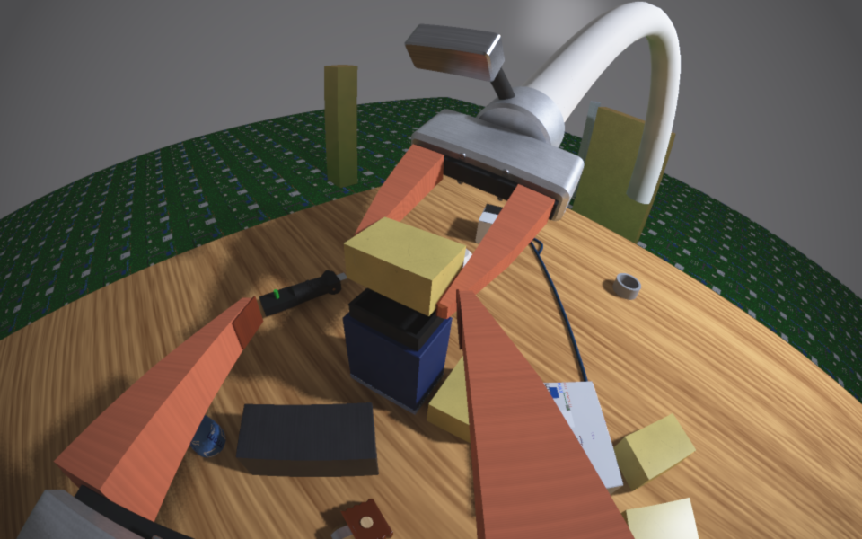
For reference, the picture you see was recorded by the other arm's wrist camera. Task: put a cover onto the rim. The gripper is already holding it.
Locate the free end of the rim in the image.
(397, 304)
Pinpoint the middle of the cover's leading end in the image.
(404, 278)
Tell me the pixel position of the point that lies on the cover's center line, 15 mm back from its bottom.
(404, 257)
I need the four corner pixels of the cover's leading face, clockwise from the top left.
(346, 278), (384, 249), (461, 279), (428, 316)
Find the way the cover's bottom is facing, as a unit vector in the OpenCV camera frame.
[-0.07, 0.80, 0.59]
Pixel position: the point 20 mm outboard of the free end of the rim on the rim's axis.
(398, 279)
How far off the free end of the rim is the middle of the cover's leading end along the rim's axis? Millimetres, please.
23 mm
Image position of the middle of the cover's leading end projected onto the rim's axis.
(398, 276)
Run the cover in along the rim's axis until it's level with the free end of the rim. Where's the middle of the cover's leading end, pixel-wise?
(403, 307)
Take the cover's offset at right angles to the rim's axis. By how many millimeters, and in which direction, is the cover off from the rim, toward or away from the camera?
2 mm toward the camera
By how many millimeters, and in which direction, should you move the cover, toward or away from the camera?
2 mm away from the camera
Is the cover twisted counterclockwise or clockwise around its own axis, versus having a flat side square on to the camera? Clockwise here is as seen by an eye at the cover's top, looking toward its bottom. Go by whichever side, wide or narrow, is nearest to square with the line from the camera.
Clockwise
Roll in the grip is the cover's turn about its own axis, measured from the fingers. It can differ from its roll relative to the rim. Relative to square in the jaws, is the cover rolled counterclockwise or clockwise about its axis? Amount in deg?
0°
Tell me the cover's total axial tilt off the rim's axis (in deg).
0
